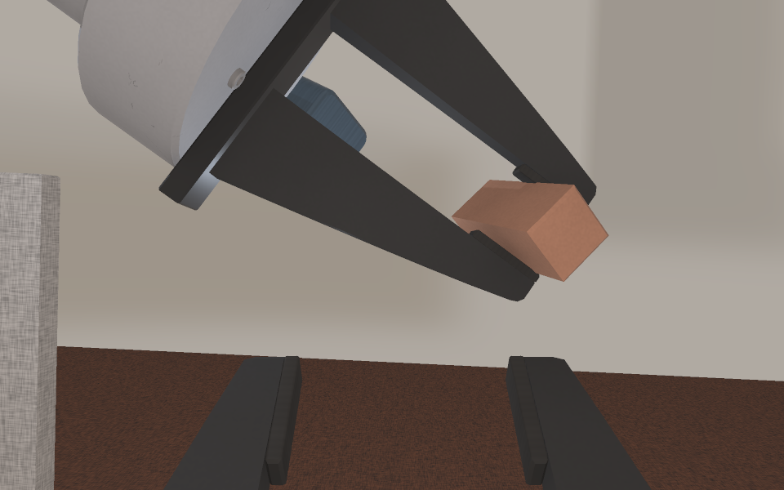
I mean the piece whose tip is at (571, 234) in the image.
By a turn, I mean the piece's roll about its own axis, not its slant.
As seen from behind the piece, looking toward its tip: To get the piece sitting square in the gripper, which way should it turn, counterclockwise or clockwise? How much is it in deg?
11° clockwise

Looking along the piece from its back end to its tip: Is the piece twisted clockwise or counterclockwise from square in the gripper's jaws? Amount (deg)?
11° counterclockwise

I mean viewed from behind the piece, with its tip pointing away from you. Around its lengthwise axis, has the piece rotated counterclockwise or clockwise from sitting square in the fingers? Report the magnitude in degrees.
11° counterclockwise
